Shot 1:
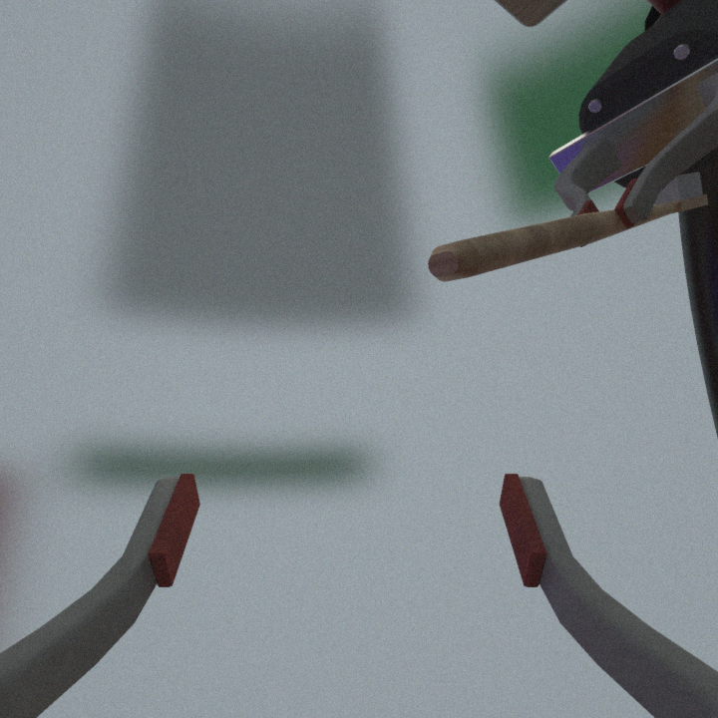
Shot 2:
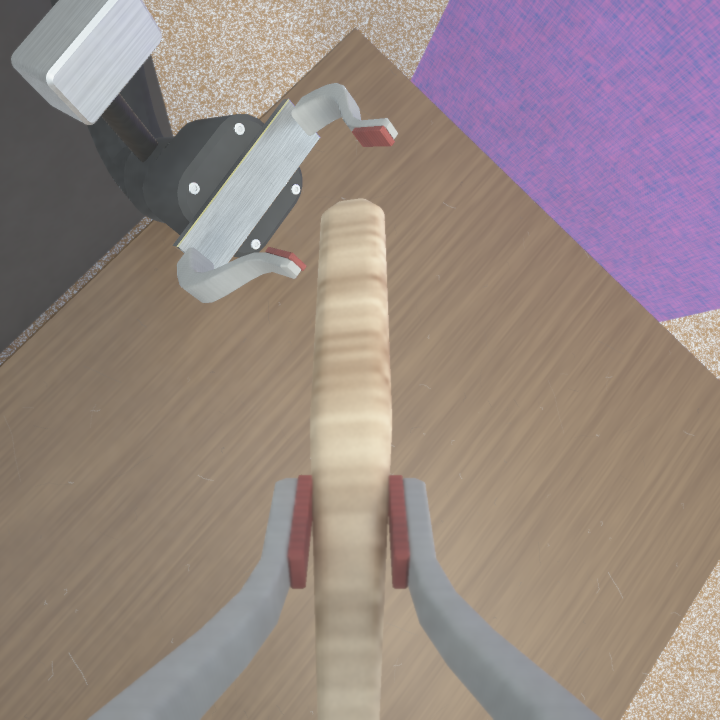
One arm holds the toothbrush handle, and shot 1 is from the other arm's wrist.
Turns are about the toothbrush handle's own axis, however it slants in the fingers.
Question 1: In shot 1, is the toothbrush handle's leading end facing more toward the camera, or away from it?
Toward
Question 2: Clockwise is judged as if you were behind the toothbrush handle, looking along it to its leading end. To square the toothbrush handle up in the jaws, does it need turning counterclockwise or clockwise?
Clockwise
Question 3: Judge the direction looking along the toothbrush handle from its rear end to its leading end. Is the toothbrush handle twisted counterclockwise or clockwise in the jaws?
Counterclockwise
